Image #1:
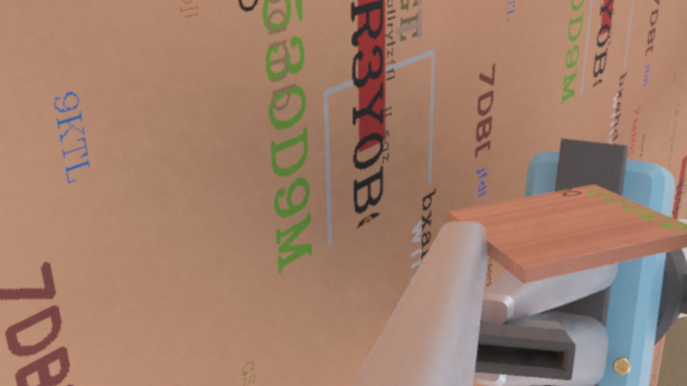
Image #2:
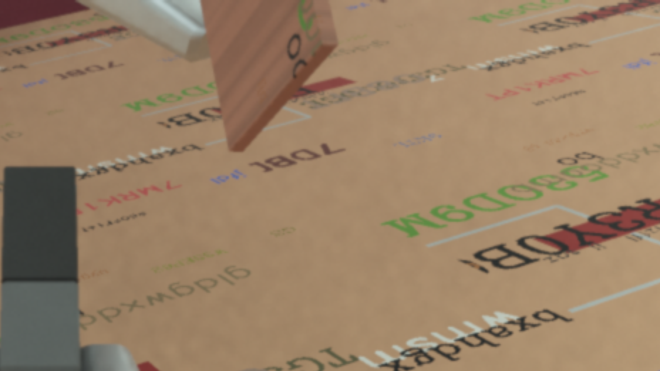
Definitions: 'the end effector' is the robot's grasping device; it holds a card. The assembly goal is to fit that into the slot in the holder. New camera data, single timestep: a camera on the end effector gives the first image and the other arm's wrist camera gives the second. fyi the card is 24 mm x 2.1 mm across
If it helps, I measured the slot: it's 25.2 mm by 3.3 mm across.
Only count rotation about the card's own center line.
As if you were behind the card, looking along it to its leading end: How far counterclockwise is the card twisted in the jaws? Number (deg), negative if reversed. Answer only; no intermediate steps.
4

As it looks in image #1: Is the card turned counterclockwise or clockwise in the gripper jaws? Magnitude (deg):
Counterclockwise, 4°

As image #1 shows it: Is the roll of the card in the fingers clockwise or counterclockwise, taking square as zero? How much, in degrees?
Counterclockwise, 4°

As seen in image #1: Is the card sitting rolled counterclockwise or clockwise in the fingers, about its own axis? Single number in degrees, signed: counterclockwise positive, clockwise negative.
4
